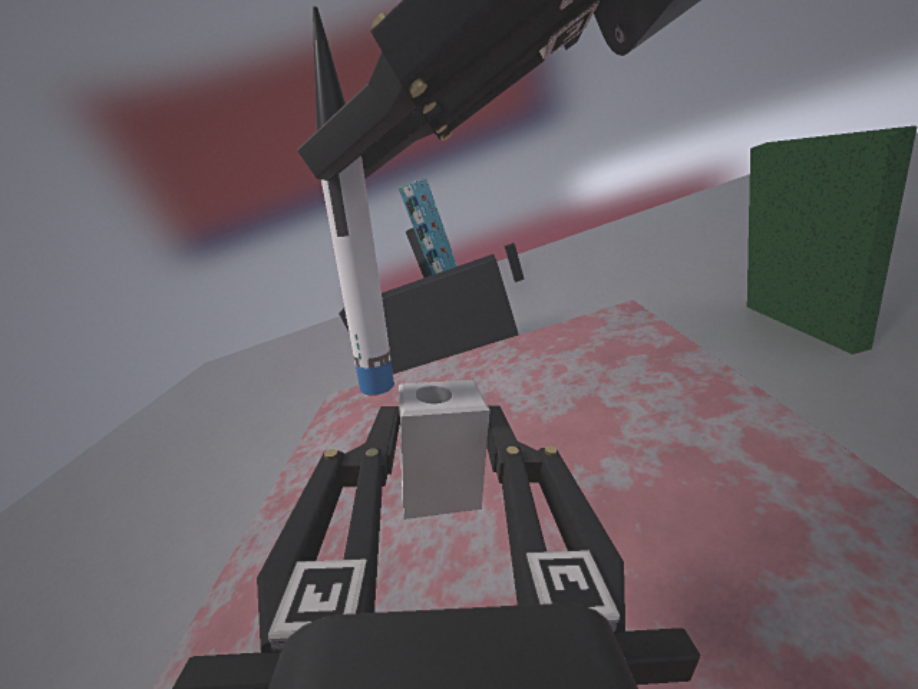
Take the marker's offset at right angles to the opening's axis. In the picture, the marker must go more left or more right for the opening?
More right

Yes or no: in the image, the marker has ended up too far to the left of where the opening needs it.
Yes

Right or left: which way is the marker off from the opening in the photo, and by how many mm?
Left, 25 mm

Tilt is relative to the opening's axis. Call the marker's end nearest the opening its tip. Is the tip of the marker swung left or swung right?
It's swung right.

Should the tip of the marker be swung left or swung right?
It should be swung left.

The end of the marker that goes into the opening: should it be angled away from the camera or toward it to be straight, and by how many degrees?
Away from the camera, 2°

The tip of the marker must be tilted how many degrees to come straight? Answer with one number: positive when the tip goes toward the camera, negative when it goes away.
-2°
